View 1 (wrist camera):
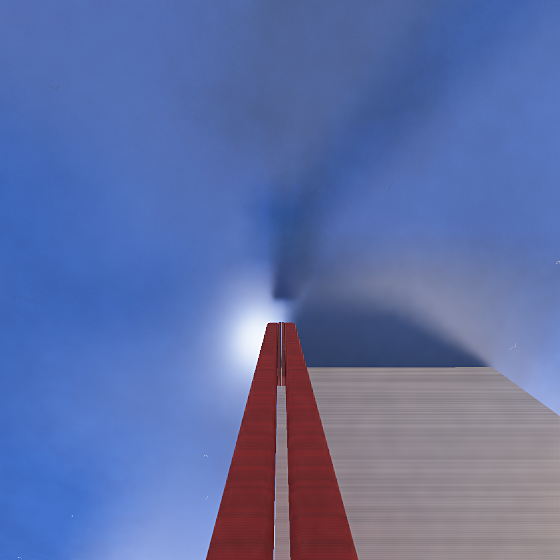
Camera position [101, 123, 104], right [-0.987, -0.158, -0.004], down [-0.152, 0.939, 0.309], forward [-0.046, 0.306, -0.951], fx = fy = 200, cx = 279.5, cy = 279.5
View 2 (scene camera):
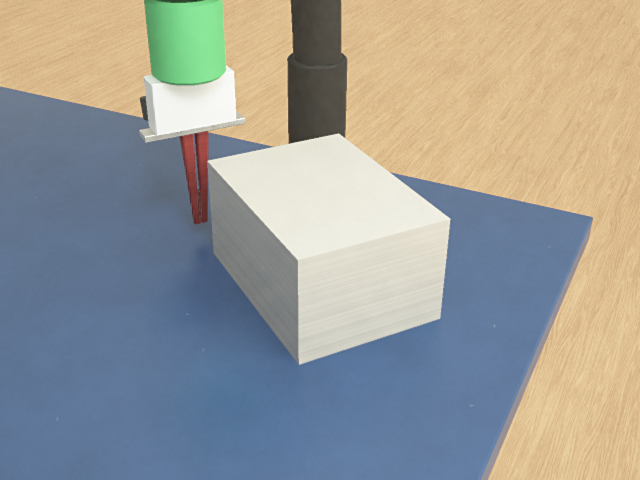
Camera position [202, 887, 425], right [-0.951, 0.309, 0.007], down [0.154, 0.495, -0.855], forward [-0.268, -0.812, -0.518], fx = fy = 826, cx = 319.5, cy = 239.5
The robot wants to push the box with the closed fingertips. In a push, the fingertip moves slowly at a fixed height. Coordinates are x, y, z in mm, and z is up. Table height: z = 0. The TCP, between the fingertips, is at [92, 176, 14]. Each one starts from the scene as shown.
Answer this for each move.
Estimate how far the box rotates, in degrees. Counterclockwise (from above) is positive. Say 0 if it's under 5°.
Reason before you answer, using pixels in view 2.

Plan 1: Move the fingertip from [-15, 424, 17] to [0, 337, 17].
Center of mass: [320, 237]
Path: [396, 349] to [341, 291]
Looking along the push, its line passes 1 mm left of the center of mass.
That leaves almost no lever to turn it.
Answer: 0

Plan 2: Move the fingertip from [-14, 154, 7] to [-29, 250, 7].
Center of mass: [320, 237]
Path: [296, 203] to [340, 246]
Looking along the push, its line passes 42 mm left of the center of mass.
Pushing on the left turns it clockwise.
Answer: -11
